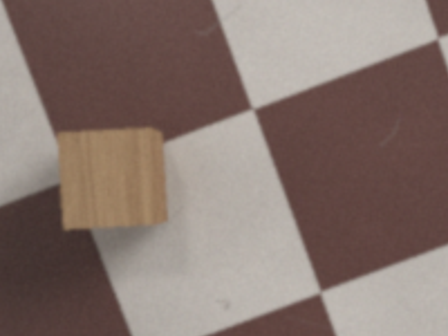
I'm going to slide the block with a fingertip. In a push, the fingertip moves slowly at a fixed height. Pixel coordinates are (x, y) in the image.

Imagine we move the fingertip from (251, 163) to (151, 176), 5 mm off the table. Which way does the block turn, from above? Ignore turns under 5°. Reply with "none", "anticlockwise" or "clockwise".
none
